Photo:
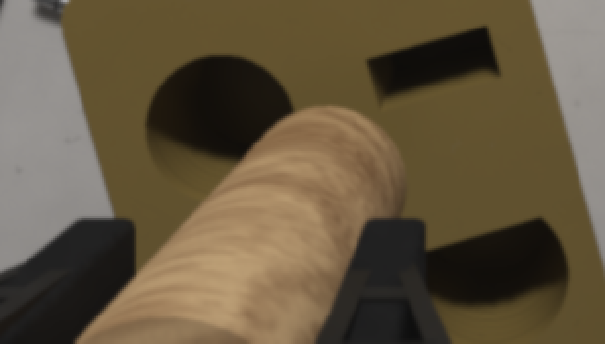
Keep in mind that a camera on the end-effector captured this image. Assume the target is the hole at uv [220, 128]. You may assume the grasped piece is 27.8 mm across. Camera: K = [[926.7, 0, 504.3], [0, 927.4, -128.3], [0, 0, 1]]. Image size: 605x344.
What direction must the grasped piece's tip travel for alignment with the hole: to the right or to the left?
left
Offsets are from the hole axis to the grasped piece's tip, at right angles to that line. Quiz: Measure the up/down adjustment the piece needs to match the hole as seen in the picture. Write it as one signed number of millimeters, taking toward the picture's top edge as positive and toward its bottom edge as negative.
+5.4 mm
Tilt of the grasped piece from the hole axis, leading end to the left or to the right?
right
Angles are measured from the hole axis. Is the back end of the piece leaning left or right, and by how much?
Left, 3°
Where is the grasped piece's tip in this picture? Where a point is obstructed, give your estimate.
(326, 186)
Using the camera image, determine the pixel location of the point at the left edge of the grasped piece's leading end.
(246, 186)
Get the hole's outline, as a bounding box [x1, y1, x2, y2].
[146, 55, 295, 201]
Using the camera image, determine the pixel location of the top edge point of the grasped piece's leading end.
(326, 106)
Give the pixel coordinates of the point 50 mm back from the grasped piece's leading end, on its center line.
(245, 329)
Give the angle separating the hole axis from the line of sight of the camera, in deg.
21°
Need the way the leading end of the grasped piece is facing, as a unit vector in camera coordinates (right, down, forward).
[0.00, 0.00, 1.00]
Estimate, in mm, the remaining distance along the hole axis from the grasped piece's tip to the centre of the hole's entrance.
17.4 mm
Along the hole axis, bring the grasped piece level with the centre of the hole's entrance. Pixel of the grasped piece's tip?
(339, 155)
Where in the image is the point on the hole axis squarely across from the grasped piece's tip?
(194, 157)
